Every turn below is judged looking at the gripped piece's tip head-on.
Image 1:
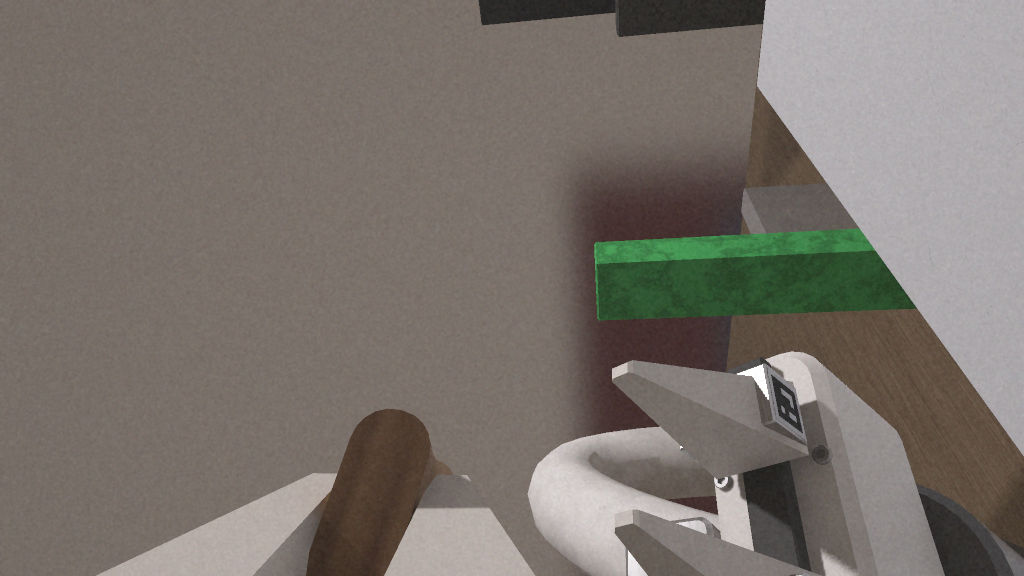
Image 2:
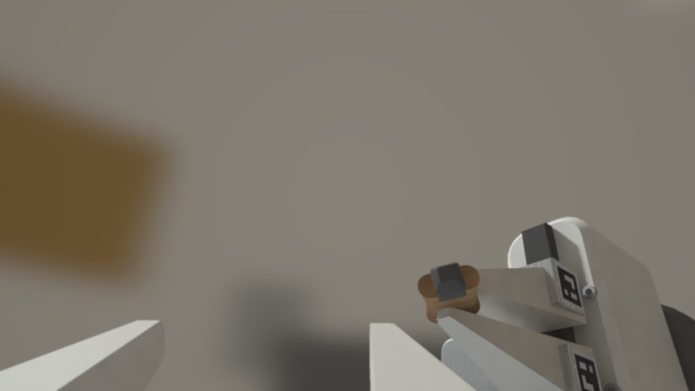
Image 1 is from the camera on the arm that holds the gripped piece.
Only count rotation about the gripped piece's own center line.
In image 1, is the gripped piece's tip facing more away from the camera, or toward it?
away
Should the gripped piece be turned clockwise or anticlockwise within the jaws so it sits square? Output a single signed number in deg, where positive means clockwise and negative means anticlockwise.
13
